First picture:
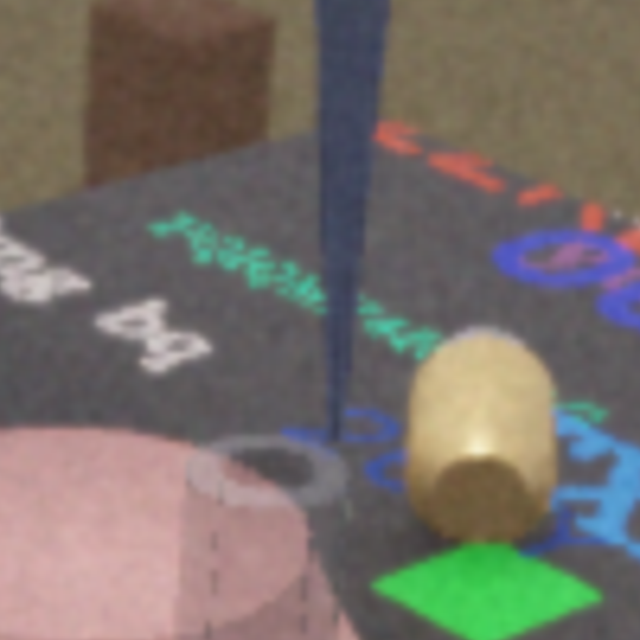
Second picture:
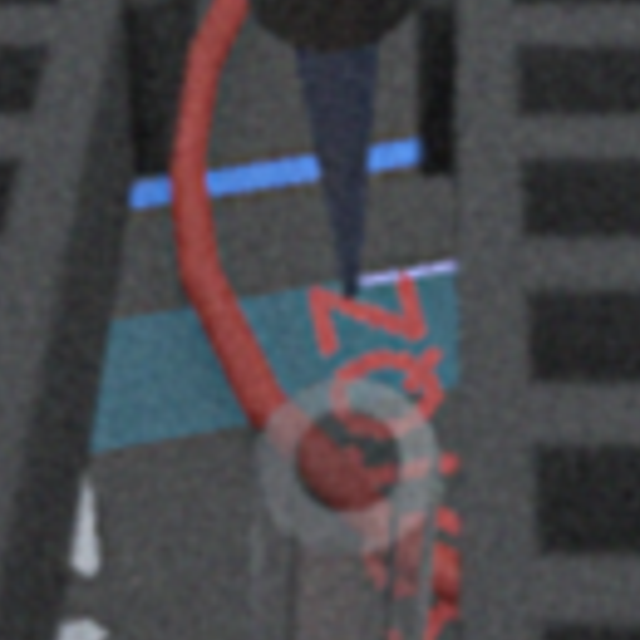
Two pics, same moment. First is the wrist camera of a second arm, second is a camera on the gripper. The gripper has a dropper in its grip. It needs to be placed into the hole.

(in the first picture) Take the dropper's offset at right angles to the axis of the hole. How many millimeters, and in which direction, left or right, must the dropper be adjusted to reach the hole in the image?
5.9 mm, left
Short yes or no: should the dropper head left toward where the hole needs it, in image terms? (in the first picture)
Yes
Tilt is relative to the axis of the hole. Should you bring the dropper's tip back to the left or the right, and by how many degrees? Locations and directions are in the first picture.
The left, 2.6°
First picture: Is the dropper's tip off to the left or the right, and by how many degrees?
The right, 2.6°
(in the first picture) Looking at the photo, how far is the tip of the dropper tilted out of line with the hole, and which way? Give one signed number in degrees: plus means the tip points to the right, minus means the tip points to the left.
2.6°
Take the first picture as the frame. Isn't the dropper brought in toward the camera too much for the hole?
Yes
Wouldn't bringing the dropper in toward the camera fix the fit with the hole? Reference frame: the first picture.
No
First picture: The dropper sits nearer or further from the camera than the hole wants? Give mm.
Nearer, 8.6 mm.
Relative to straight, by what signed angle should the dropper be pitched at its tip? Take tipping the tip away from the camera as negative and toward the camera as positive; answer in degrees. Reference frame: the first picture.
-10.0°
